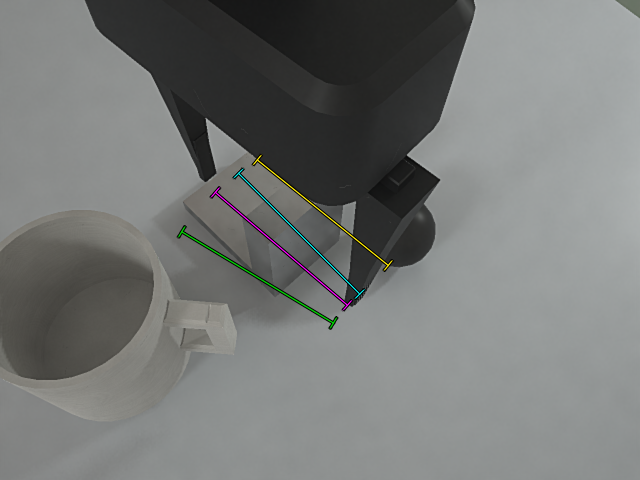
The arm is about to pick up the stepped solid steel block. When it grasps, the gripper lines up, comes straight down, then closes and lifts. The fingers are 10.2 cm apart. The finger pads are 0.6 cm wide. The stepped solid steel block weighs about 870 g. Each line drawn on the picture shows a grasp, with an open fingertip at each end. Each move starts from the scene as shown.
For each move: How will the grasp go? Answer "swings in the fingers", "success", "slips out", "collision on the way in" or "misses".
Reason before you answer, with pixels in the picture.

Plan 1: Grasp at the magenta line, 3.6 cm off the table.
Open fingertips: [215, 192] and [347, 305]
Way in: clear.
The fingers overlap it by 3.6 cm from their tips.
Width at the pads: 1.9 cm
Once gripped, the pads press on it head-on.
Weight: about 870 g
Center of mass: [280, 224], 1.9 cm horizontally from the middle of where it's gripped
The pads can hold that.
Answer: success

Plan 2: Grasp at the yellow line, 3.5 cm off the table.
Open fingertips: [257, 159] and [388, 265]
Way in: clear.
The fingers overlap it by 3.6 cm from their tips.
Width at the pads: 1.9 cm
Once gripped, the pads press on it head-on.
Weight: about 870 g
Center of mass: [280, 224], 2.3 cm horizontally from the middle of where it's gripped
The pads can hold that.
Answer: success
